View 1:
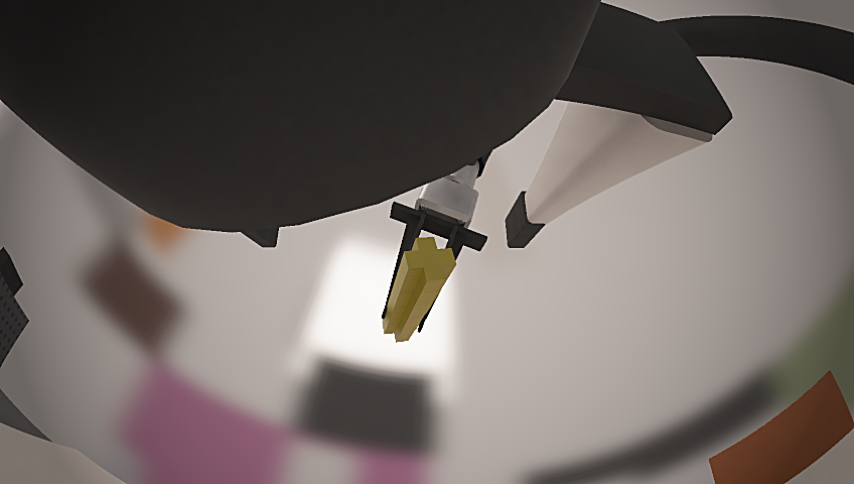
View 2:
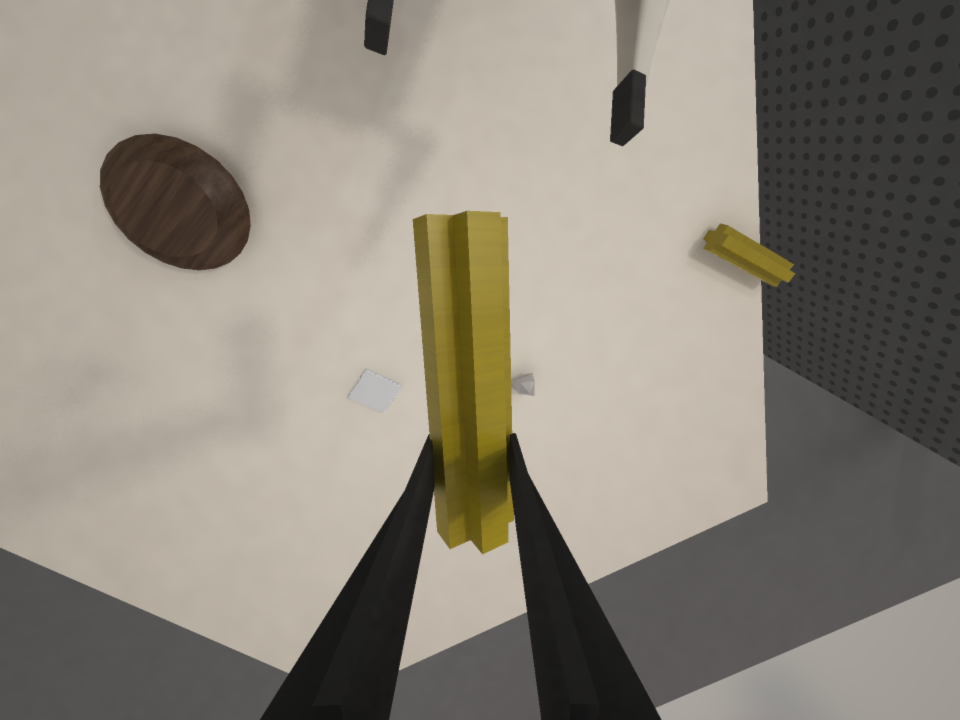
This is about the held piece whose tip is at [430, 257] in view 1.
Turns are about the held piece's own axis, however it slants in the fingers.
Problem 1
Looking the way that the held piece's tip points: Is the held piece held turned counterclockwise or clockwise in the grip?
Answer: Clockwise
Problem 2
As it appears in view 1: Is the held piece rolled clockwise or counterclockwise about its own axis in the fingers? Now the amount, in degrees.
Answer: Counterclockwise, 31°
